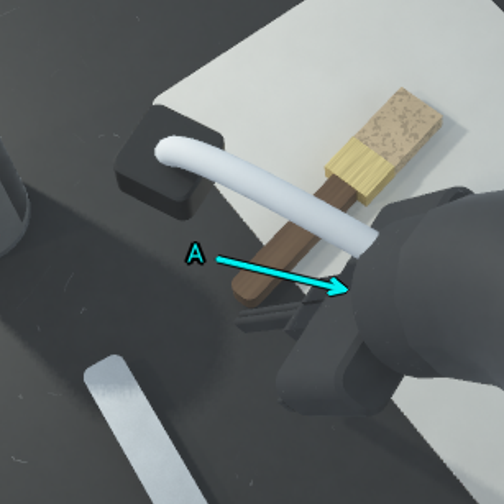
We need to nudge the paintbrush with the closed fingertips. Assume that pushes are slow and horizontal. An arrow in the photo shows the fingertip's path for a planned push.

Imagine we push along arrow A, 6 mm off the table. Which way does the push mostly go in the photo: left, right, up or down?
right

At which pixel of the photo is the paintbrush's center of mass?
(343, 188)

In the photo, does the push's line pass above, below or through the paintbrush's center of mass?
Below it

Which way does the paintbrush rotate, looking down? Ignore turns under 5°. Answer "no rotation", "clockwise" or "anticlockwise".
anticlockwise
